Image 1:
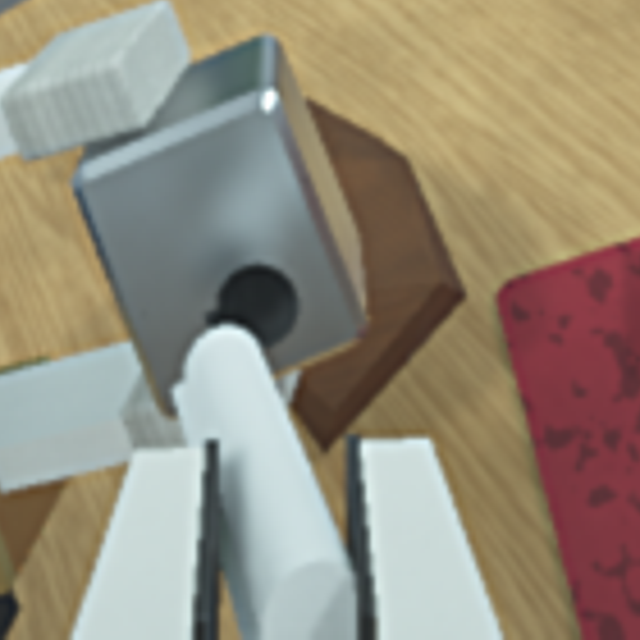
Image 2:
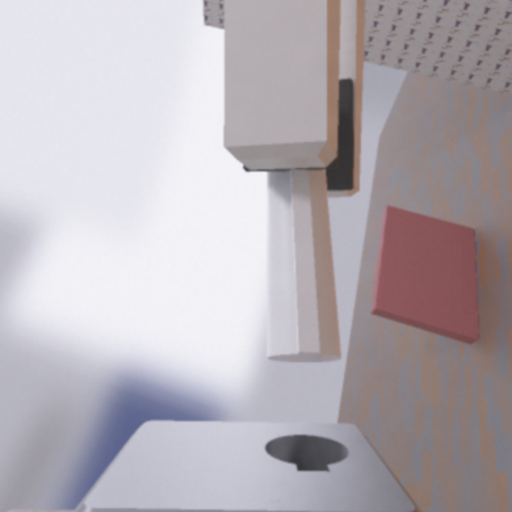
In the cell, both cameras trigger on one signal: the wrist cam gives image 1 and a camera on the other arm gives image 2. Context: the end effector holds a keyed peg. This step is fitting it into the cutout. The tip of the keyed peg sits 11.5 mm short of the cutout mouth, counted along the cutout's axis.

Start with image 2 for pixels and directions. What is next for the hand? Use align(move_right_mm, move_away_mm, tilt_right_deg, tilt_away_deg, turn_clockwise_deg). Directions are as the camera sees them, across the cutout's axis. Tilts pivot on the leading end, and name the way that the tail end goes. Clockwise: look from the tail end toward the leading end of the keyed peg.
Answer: align(0.0, 4.0, 1, -15, -1)
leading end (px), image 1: [223, 369]
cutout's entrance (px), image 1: [257, 306]
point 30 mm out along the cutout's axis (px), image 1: [249, 466]
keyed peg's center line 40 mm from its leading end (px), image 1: [303, 589]
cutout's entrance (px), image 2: [306, 448]
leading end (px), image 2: [304, 358]
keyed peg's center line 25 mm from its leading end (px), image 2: [296, 187]
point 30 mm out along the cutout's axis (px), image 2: [301, 220]
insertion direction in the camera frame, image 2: [-0.01, 0.96, -0.28]
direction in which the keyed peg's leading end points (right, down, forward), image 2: [-0.02, 0.86, -0.52]
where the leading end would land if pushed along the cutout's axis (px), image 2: [306, 460]
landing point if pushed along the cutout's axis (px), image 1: [228, 315]
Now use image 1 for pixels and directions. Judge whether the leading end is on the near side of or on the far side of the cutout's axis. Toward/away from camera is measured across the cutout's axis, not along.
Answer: far side
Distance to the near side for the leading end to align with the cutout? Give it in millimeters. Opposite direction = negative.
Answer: 1.3
